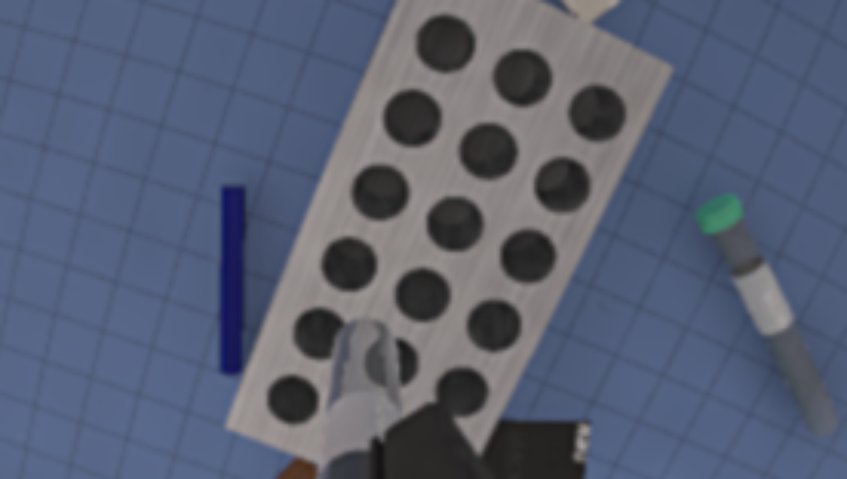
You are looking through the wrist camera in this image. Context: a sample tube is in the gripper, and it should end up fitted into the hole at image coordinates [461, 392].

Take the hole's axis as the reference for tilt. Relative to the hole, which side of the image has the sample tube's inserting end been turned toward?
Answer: Left

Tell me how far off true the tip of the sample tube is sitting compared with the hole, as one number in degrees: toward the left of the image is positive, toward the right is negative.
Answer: 3°

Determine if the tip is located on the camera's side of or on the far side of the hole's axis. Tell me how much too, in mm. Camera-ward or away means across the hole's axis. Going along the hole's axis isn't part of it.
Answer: 38.2 mm to the camera's side

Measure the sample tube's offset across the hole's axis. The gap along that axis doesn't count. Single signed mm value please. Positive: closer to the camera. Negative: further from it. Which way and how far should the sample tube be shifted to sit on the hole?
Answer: -38.2
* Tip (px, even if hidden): (365, 346)
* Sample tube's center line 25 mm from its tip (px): (364, 384)
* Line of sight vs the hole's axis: 22 deg
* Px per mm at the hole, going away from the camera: 3.1
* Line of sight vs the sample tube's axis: 17 deg
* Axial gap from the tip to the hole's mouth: 70.6 mm
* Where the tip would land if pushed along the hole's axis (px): (379, 267)
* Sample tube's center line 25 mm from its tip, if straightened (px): (357, 389)
